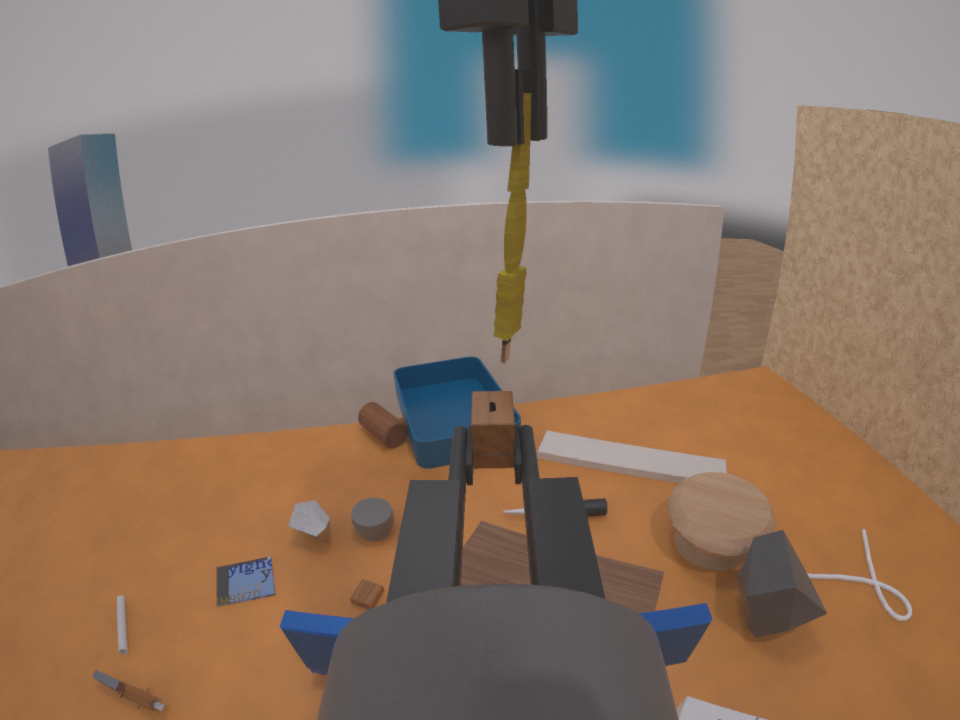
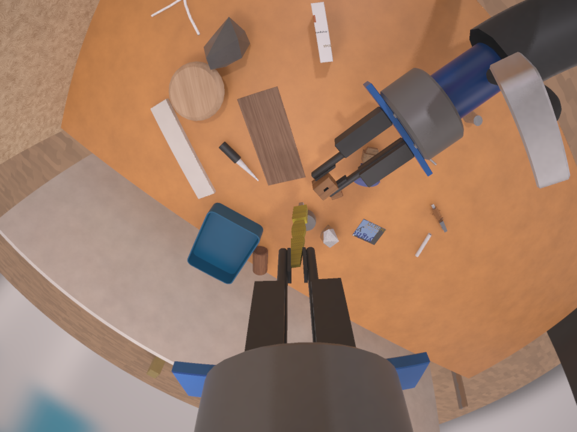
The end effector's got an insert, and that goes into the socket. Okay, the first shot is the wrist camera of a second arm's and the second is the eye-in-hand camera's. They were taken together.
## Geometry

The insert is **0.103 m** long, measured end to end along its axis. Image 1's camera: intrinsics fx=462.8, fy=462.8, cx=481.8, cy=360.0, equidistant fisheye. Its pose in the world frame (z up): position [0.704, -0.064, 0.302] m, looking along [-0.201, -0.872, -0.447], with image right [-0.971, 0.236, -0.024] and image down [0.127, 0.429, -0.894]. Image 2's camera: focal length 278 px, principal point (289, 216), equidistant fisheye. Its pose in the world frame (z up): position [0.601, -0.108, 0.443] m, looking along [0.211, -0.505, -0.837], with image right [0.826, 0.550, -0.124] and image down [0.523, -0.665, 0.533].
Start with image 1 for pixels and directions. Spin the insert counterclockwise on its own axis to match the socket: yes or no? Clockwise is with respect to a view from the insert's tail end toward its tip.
Yes
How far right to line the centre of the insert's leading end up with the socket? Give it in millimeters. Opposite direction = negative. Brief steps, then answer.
Tip at (505, 361), socket at (492, 406)
Gap along the axis ≈ 1.7 mm
Pushed straight in, it lands at (505, 365)
Its miss has a component of 12.7 px right
Scale that way ≈ 2.59 px/mm
Offset = 12.7 / 2.59 = 4.9 mm
Answer: -4.9
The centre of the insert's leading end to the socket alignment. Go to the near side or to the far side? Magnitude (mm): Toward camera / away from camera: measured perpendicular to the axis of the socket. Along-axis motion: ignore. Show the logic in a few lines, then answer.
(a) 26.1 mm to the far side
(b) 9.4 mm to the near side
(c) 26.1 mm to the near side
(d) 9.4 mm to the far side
Image 1: tip at (505, 361), socket at (492, 406)
Image 2: tip at (301, 202), socket at (326, 189)
Let g be the gap along the axis, d the offset away from image 1's camera, and s the offset to the right in image 1
s ≈ 4.9 mm
In image 1 it looks 18.2 mm out along the axis: 0.76 g + 0.65 d - 0.01 s = 18.2
In image 2 it looks -25.9 mm across the axis (right is positive): -0.92 d - 0.39 s = -25.9
Solving: g = 1.7 mm, d = 26.1 mm
Answer: c
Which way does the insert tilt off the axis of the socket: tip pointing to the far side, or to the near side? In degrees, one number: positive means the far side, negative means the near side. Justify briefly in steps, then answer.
Tip at (505, 361)
50 mm back along its center line: (514, 245)
If it were straight, that would be at (504, 245)
The difference has a component of 0.6 px to the far side
At about 0.99 px/mm, that's 0.6 / 0.99 = 0.6 mm
Its tail end leans asin(0.6 / 50) = 1° that way, so its tip points to the near side
Answer: -1
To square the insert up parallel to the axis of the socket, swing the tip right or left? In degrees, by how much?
4 deg right
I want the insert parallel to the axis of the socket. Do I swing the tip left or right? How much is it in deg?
4 deg right
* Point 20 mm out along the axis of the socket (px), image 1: (491, 361)
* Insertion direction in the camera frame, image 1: [0.03, 0.82, 0.57]
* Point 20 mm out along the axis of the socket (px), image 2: (328, 197)
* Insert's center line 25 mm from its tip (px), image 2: (300, 213)
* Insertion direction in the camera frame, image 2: [0.01, -0.45, 0.89]
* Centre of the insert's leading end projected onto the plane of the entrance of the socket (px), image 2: (301, 202)
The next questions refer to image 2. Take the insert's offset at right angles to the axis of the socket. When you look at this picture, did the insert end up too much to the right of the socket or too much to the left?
left
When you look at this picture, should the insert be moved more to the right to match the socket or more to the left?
right
